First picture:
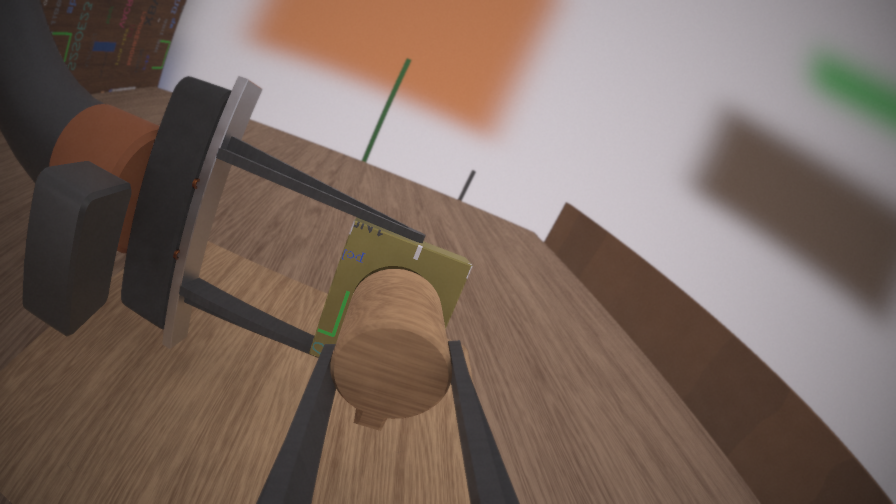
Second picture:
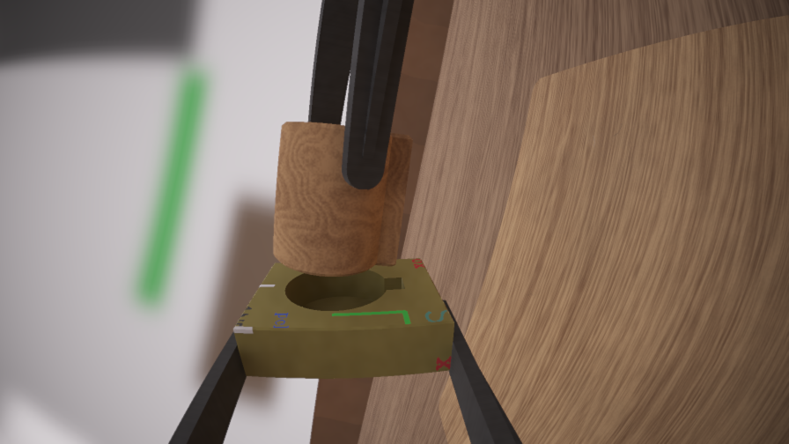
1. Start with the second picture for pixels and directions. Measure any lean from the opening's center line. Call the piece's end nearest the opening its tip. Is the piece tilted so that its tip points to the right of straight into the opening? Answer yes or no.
no

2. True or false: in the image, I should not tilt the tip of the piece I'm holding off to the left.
True

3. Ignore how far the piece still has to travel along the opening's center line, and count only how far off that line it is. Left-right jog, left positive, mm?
-2.7 mm

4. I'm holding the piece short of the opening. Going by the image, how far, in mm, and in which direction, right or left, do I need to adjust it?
2.7 mm, right
